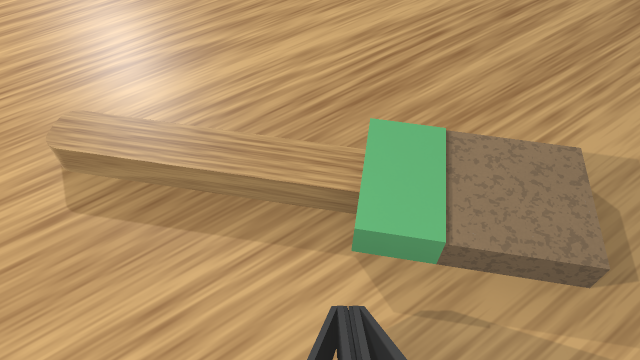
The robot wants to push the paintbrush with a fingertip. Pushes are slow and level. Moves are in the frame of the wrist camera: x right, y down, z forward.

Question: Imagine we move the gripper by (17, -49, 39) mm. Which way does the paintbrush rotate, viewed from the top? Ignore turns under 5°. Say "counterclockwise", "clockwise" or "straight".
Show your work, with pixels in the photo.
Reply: The push goes from (347, 326) to (390, 149).
In the photo, it goes mostly up.
The center of mass is at (362, 181).
The push's line passes right of the center of mass.
Pushing up, right of the center of mass, turns it counterclockwise.
Answer: counterclockwise

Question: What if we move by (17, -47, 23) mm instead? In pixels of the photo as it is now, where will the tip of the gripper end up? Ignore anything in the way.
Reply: (397, 151)
